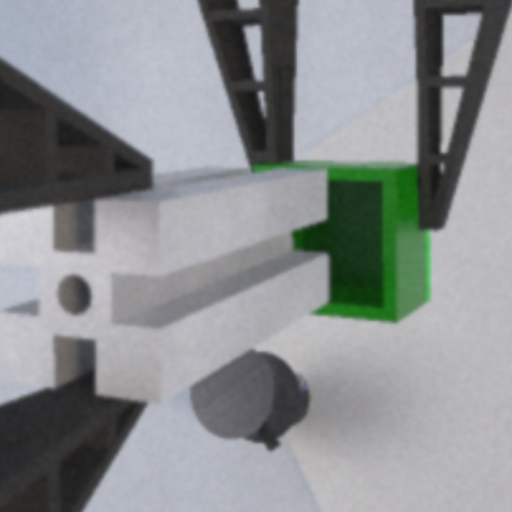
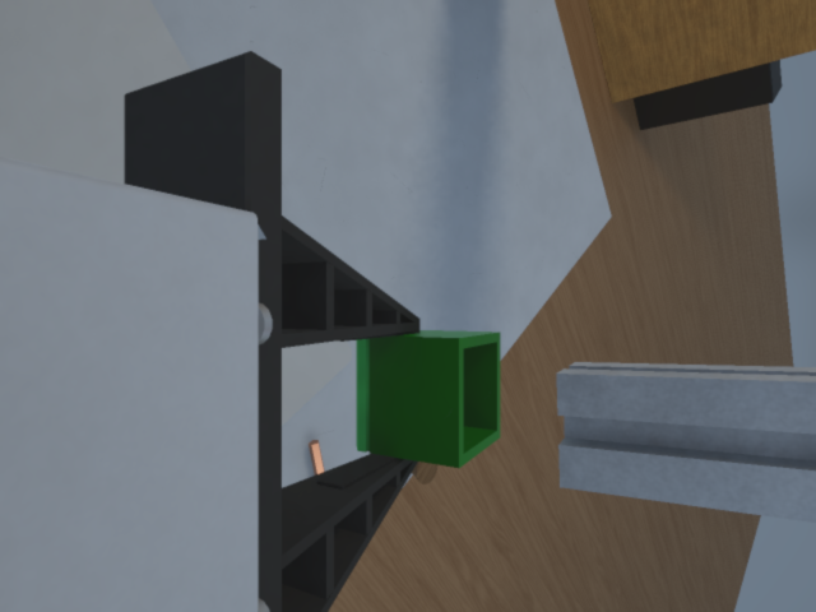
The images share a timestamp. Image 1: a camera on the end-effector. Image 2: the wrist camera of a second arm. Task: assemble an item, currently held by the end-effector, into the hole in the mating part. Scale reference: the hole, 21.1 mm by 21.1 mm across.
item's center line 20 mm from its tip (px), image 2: (686, 427)
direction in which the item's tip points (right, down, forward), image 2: [-0.88, 0.03, 0.47]
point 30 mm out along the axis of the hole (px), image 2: (632, 406)
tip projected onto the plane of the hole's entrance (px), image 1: (306, 221)
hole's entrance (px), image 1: (322, 241)
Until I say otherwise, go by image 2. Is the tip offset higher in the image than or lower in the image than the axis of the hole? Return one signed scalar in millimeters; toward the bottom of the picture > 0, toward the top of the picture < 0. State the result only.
3
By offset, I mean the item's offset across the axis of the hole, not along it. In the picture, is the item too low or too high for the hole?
It's too low in the picture.
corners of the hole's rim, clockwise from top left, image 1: (265, 177), (382, 181), (383, 308), (265, 297)
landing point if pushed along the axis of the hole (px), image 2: (476, 408)
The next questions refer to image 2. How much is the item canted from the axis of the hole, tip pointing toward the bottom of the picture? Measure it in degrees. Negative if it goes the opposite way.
2
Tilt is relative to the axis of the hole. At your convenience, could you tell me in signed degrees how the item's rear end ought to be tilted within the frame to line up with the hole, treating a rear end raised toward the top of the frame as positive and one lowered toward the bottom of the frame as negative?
-2°
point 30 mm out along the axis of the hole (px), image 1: (254, 263)
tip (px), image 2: (568, 418)
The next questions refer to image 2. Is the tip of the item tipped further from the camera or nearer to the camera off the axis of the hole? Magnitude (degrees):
0°
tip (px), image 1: (265, 232)
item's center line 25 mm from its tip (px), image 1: (199, 253)
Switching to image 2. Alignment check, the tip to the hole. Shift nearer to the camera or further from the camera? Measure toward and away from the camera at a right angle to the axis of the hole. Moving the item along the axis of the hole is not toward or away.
further
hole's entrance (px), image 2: (481, 393)
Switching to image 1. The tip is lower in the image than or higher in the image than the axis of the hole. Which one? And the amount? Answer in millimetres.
4 mm higher
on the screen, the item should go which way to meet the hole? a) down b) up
a
